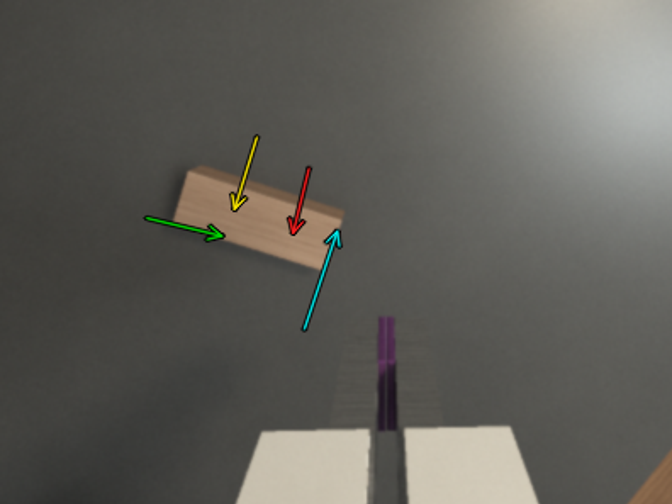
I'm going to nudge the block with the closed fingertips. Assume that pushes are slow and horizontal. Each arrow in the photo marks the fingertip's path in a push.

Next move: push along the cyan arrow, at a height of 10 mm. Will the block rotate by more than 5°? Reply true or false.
true
